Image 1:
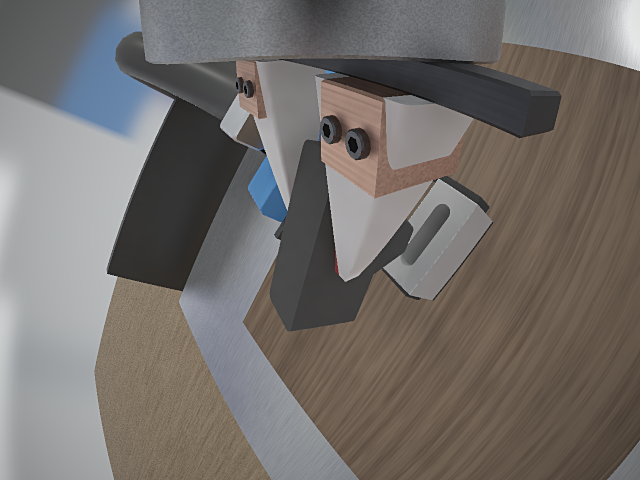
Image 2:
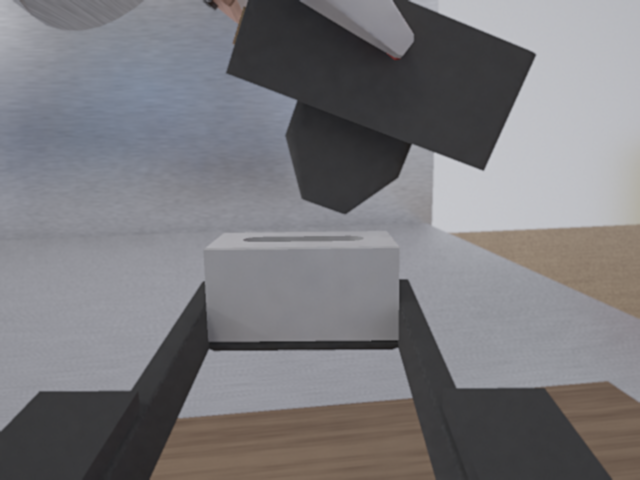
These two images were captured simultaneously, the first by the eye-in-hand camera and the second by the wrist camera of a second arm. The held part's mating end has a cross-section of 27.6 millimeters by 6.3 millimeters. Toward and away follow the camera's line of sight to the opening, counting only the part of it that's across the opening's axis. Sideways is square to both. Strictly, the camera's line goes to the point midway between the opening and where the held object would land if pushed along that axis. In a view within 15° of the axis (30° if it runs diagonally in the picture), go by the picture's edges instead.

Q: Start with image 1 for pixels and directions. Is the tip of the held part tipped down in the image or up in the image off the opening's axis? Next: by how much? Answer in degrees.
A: 20° up
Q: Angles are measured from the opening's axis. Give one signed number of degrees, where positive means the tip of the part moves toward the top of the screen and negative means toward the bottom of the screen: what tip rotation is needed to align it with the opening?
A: -20
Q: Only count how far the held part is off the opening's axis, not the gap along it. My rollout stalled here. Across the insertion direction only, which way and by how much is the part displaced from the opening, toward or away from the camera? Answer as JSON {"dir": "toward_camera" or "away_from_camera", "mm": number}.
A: {"dir": "away_from_camera", "mm": 1.4}
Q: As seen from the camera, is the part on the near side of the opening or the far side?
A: far
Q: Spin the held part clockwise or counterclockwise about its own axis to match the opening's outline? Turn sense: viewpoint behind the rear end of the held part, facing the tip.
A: clockwise
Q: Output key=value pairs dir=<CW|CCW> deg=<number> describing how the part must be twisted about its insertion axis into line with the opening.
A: dir=CW deg=2
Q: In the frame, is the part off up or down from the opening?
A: down
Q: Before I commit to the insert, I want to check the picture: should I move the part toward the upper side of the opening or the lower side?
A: Move it toward the upper side in the picture.
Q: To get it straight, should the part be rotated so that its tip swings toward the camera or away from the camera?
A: Away from the camera
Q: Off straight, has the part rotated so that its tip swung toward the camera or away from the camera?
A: Toward the camera
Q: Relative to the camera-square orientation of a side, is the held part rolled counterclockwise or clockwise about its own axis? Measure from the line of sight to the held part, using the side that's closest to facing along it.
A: clockwise
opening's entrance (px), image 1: x=425, y=235
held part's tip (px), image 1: x=407, y=239
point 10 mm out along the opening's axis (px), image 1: x=413, y=228
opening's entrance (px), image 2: x=303, y=238
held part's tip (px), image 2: x=323, y=206
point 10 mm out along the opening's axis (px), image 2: x=302, y=196
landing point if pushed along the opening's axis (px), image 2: x=324, y=239
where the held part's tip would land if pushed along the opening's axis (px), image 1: x=416, y=244
